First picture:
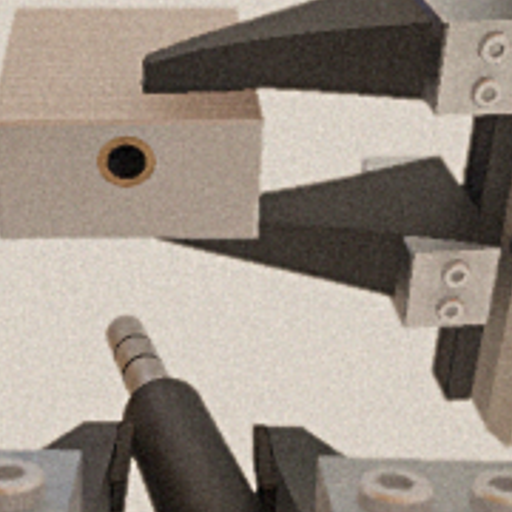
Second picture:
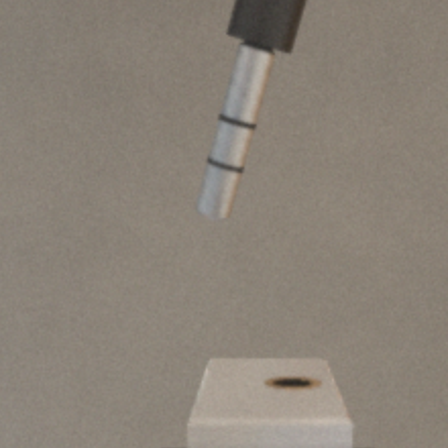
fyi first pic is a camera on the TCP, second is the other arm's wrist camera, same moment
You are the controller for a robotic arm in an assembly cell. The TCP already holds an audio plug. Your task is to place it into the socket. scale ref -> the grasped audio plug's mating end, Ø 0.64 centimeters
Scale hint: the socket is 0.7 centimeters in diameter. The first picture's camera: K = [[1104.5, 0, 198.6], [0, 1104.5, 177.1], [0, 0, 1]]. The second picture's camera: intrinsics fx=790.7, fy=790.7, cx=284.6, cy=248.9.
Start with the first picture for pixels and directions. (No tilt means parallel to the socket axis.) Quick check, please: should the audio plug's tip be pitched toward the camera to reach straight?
Yes
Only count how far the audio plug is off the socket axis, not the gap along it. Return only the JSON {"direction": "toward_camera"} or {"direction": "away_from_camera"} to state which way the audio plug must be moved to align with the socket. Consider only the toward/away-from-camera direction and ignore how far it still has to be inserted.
{"direction": "toward_camera"}
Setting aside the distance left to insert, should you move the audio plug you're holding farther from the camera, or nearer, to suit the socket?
Nearer
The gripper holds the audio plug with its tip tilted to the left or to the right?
The tip is tilted to the left.
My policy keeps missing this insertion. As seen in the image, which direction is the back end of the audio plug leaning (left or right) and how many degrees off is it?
Right, 10 degrees
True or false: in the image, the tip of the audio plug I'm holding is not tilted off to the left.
False
